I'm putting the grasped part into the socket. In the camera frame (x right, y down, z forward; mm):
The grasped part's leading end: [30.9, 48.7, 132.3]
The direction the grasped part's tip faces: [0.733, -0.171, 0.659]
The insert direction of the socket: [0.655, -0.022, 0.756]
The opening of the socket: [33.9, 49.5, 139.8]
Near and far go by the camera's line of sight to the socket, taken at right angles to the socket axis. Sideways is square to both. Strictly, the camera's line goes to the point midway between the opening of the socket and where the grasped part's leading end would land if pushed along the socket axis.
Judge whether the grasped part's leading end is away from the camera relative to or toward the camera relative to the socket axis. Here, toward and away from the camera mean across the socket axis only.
toward

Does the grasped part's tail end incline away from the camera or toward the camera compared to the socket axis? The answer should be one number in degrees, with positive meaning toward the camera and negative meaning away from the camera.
-10.9

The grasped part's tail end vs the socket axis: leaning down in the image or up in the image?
down
